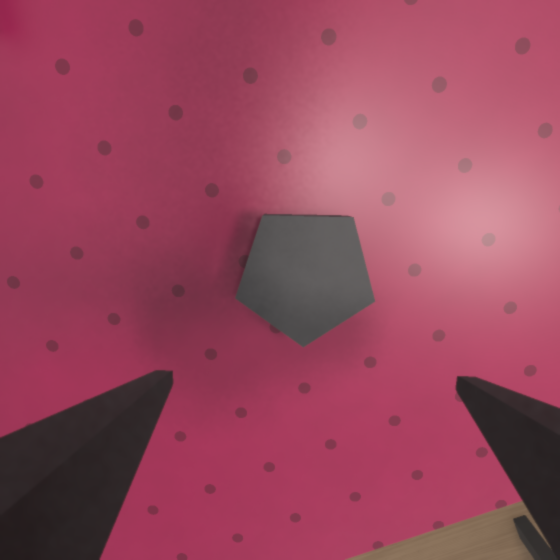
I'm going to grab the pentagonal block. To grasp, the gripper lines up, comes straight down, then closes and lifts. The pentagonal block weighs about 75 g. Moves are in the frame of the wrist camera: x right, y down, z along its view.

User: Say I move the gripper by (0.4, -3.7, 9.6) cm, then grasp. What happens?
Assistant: It's held firmly, and lifts cleanly.

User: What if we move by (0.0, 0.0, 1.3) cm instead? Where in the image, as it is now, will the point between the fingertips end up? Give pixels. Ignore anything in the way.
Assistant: (310, 369)

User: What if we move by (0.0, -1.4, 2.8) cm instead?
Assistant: (307, 324)
